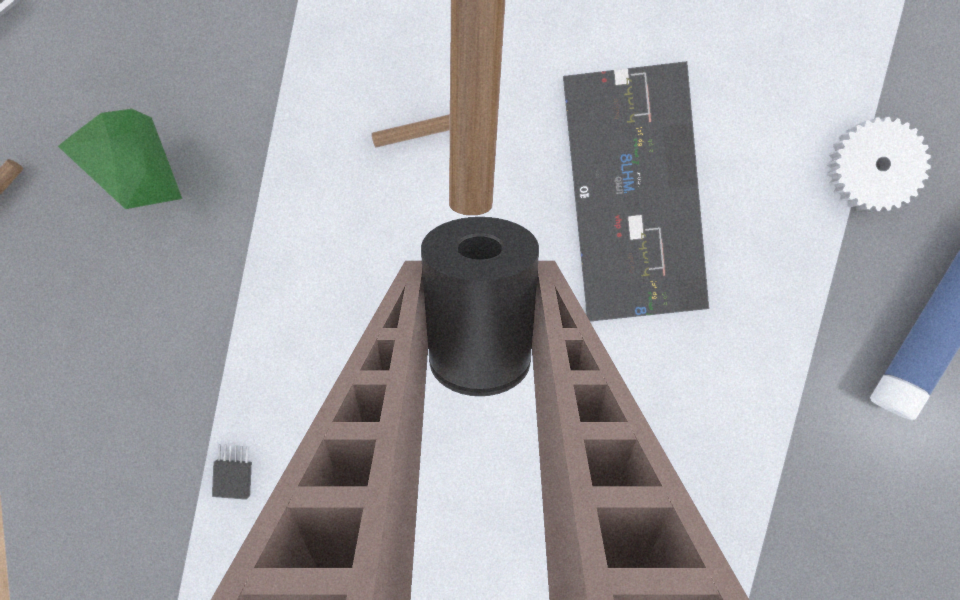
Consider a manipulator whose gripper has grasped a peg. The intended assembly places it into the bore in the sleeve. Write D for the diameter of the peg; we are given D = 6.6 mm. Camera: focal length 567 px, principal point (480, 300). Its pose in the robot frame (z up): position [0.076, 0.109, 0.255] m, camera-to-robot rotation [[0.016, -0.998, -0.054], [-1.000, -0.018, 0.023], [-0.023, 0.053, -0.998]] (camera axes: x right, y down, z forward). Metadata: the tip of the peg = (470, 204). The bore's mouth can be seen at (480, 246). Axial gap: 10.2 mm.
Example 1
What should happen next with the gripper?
Swing the peg's tail end 2° left, pivoting on its tip. Move the peg 1.4 mm right and 4.4 mm to the far side. Then guide it straight in.
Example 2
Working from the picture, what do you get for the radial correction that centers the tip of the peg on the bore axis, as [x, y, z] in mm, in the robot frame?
[2.5, -1.3, -3.6]
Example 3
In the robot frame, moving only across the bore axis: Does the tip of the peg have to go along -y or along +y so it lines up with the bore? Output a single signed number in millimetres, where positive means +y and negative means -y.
-1.3
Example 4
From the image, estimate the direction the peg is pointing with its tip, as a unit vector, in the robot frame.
[-0.81, 0.04, -0.58]
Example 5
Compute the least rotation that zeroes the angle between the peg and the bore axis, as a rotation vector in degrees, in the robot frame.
[-1, 1, 2]
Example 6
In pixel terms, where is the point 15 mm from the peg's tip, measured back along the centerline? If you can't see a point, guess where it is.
(474, 106)
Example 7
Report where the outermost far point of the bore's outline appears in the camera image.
(479, 234)
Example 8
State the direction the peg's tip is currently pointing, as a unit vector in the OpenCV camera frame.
[-0.04, 0.78, 0.63]
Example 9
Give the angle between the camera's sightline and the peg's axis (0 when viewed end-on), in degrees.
61
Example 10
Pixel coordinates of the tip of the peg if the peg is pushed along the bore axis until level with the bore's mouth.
(471, 260)
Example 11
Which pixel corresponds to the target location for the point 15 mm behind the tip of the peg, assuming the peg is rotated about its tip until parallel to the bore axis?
(469, 105)
